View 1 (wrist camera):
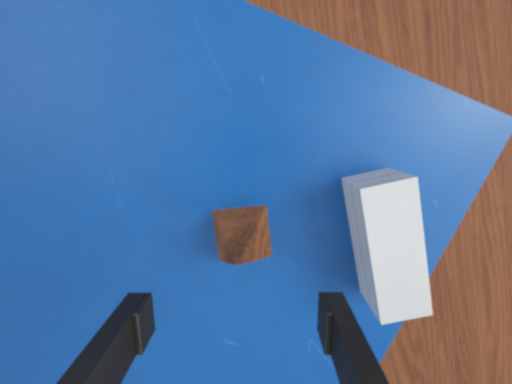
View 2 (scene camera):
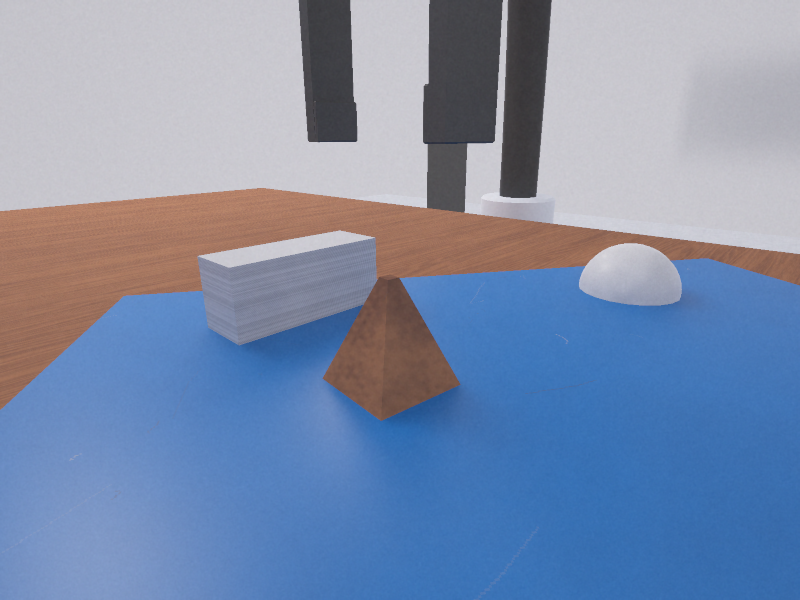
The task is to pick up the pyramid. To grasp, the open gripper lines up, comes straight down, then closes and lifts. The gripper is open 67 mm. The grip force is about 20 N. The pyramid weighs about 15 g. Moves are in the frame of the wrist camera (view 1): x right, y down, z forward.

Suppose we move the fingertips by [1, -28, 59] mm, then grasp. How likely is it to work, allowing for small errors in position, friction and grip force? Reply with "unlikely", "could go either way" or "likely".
could go either way
